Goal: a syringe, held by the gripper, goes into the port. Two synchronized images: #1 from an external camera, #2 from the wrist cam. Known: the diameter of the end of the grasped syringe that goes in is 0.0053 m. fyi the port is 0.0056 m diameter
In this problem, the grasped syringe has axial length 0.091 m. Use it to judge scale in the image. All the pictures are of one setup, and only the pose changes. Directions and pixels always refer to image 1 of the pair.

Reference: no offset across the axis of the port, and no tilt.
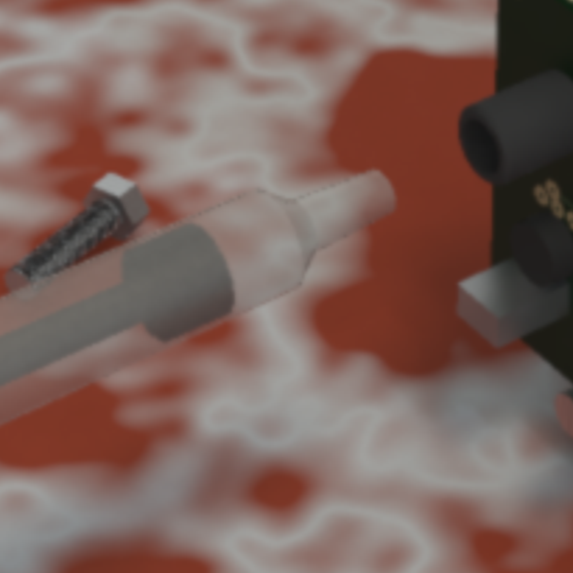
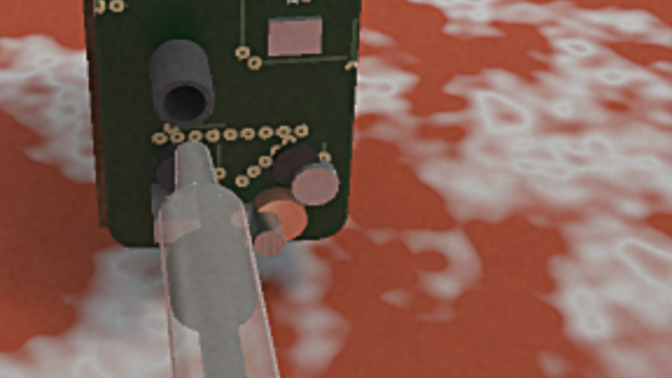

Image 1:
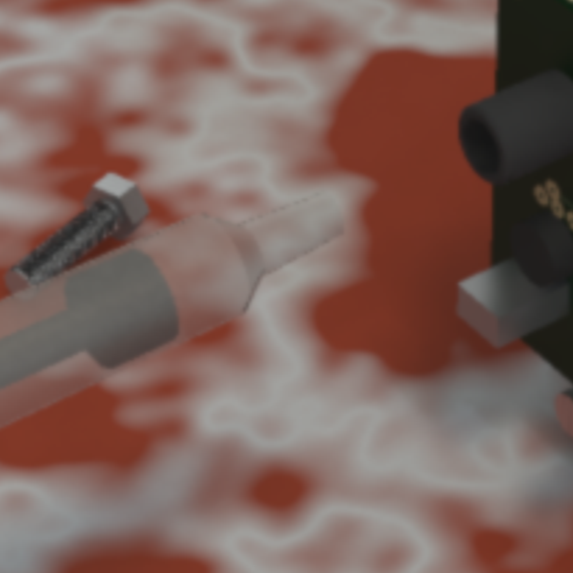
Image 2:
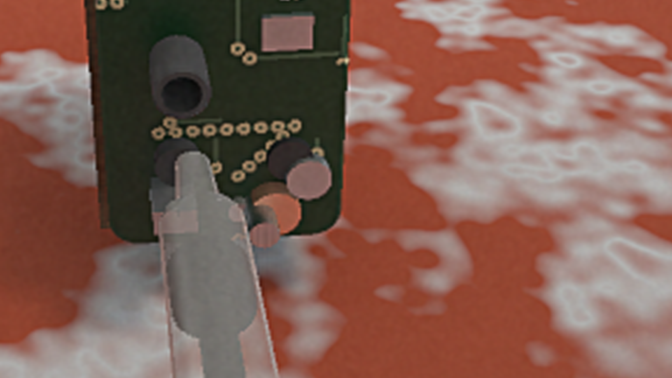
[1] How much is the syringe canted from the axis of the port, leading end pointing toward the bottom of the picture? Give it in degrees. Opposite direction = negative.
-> 0
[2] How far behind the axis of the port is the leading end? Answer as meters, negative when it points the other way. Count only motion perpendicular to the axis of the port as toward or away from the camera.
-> 0.0000
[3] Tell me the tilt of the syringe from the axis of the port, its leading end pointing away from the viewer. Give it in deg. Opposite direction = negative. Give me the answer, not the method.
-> 0
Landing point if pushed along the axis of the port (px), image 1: [481, 146]
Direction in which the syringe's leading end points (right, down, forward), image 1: [0.76, -0.34, 0.56]
